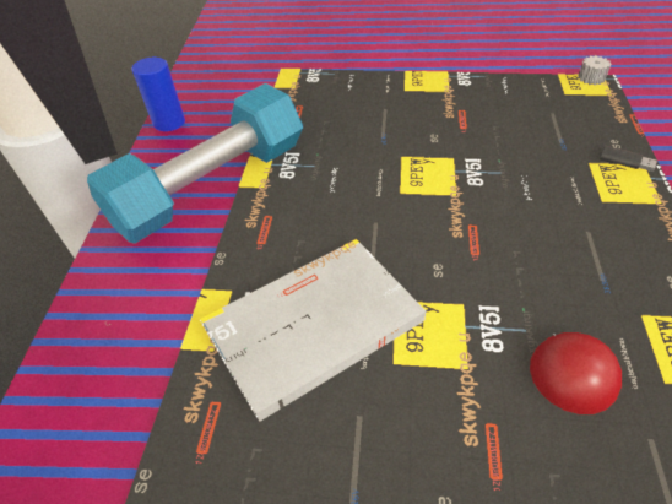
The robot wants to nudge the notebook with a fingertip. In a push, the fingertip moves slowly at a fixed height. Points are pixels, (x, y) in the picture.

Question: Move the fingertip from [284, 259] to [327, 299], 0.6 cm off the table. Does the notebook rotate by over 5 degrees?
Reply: Yes
